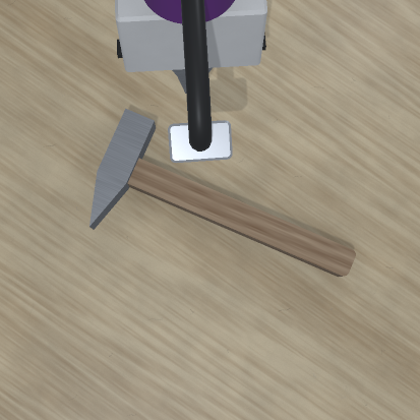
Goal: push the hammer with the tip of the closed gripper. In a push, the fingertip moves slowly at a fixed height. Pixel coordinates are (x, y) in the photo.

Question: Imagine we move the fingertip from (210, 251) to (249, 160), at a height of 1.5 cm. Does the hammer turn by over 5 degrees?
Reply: Yes.
